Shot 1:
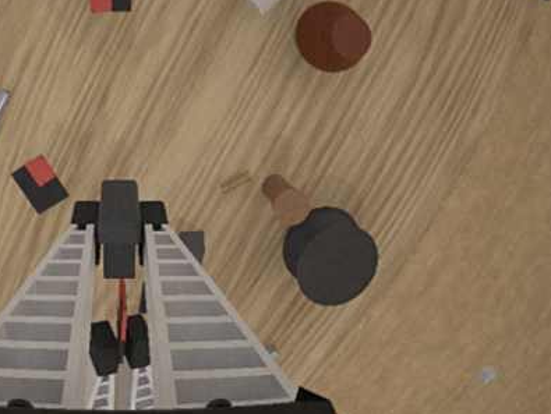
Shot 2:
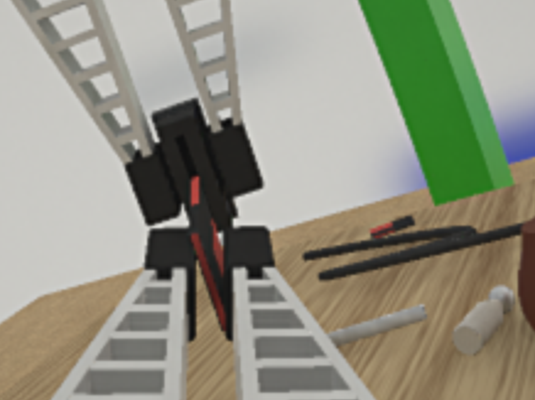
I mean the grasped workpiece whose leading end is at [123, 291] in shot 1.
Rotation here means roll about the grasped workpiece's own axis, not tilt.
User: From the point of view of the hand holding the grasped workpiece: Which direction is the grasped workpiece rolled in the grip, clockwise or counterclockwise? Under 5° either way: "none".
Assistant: counterclockwise
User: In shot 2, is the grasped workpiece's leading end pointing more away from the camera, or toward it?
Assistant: away
